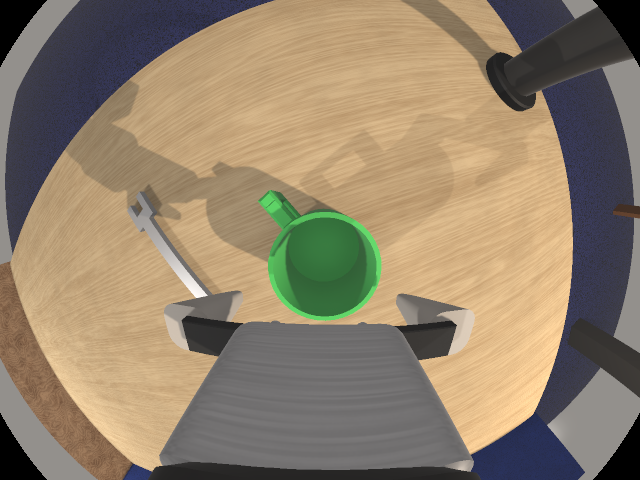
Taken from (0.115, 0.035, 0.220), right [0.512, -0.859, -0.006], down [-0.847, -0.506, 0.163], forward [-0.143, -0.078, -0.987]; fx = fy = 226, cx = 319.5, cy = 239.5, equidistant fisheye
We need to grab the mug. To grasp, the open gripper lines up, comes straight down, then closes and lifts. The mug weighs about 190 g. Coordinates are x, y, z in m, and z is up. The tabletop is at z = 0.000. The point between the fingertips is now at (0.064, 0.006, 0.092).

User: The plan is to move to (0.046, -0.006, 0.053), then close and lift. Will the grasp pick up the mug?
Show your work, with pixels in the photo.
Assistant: Open fingertips: (261, 301) and (380, 303)
Their height above the table: 0.053 m
Way in: clear.
The fingers overlap it by 0.024 m from their tips.
They meet a corner or a slope.
That's too steep for friction to hold.
Answer: No

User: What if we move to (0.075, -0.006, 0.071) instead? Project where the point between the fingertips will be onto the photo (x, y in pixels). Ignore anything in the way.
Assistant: (342, 283)

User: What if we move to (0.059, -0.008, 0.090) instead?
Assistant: (334, 314)

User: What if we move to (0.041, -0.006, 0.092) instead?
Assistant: (317, 334)

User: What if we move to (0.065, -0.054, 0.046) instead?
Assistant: (379, 307)

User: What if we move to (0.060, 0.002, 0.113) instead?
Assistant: (321, 324)

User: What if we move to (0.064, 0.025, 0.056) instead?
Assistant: (297, 268)

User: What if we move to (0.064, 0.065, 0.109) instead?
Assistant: (224, 258)

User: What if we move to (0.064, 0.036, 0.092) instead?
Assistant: (276, 276)
